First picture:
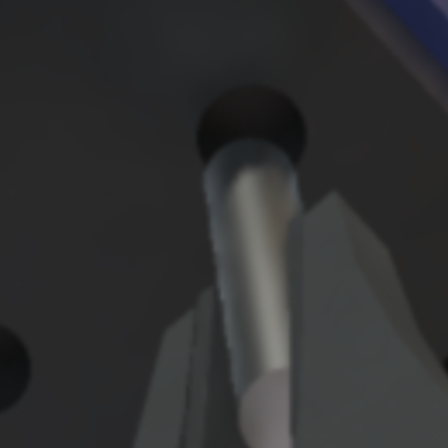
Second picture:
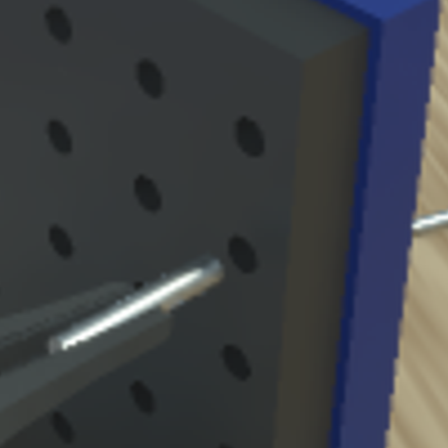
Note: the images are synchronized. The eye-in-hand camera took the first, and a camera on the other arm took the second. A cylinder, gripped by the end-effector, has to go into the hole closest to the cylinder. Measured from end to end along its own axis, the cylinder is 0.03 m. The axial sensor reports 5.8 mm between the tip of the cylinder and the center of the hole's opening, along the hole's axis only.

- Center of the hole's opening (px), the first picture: (251, 137)
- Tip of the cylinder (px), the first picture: (249, 180)
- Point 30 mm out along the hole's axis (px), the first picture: (294, 356)
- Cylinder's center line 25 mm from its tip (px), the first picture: (285, 372)
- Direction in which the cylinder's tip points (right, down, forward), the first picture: [-0.07, -0.32, 0.95]
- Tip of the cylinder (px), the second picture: (211, 268)
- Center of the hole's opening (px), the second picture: (242, 254)
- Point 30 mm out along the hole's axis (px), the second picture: (91, 339)
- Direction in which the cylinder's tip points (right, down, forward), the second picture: [0.71, -0.38, 0.59]
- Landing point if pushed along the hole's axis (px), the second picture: (239, 252)
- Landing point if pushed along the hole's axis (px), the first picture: (242, 144)

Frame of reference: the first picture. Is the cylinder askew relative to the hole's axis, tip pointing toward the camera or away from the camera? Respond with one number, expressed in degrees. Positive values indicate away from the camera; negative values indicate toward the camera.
0.0

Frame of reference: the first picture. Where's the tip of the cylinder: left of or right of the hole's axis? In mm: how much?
Left, 1 mm

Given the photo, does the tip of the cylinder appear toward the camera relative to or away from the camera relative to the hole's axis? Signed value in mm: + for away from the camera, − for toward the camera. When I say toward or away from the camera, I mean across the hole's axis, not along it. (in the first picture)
0

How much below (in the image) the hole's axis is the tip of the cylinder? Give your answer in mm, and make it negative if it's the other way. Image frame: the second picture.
0
